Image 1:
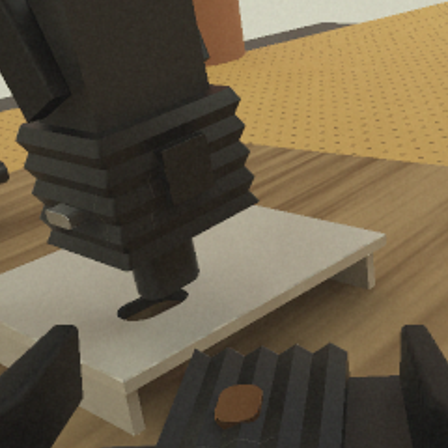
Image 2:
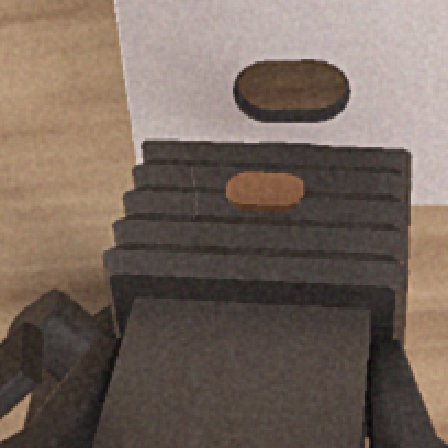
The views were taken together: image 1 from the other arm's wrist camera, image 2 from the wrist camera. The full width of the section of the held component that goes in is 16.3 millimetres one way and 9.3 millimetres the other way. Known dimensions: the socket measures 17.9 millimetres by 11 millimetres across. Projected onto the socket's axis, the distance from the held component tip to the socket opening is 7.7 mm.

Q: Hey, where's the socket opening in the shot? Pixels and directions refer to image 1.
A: (153, 303)

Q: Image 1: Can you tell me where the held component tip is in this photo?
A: (169, 283)

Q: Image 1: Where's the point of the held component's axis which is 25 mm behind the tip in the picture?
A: (145, 185)

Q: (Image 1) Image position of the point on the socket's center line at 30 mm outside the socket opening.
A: (131, 188)

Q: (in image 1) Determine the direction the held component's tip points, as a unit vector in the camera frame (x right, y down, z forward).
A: [0.14, 0.88, 0.45]

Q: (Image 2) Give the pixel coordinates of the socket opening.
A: (291, 92)

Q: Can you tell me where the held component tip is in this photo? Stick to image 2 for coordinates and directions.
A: (289, 164)

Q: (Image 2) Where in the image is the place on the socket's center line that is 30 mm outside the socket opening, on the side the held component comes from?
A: (285, 207)

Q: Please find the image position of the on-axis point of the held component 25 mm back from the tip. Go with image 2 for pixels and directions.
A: (271, 268)

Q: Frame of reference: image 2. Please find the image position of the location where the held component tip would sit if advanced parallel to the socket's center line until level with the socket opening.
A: (290, 137)

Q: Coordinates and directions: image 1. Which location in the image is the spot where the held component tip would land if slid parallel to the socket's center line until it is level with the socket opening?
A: (174, 312)

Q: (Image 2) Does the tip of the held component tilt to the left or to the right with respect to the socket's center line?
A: Right

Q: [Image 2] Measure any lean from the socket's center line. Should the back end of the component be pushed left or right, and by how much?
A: Right, 4°

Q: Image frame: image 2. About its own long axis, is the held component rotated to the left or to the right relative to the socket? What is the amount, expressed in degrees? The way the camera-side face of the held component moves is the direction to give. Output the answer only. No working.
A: 1° right

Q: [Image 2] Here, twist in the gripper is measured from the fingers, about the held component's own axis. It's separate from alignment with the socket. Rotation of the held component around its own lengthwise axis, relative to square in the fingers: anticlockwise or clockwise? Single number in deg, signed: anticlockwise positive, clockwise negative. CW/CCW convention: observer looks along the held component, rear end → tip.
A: 0

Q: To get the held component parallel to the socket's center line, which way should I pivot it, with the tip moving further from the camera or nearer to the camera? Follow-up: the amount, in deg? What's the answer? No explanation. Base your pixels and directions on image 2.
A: 1° further

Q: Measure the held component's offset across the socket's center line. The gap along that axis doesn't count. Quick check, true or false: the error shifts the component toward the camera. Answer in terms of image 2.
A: False

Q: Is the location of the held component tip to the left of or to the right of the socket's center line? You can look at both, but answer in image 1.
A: Right

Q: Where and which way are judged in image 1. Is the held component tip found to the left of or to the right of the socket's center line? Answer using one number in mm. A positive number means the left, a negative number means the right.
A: -4.7
